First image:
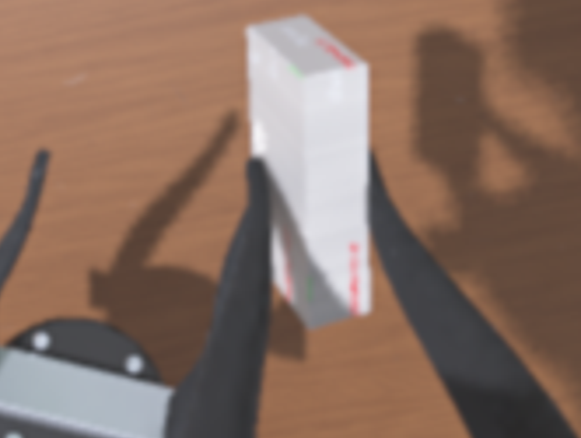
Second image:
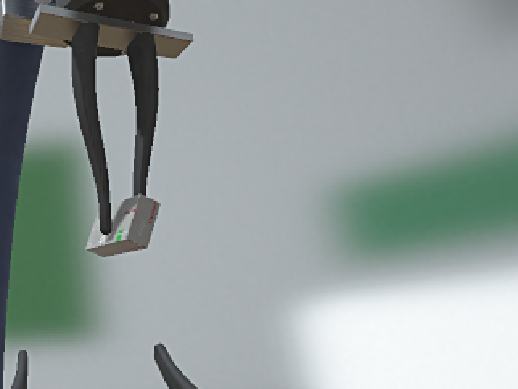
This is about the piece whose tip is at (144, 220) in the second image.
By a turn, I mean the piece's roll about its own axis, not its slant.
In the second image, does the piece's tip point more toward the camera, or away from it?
toward
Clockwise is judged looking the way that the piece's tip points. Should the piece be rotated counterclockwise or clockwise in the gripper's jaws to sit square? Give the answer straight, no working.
clockwise
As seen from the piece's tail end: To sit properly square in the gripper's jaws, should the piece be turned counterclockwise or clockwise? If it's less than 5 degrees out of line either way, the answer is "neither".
clockwise
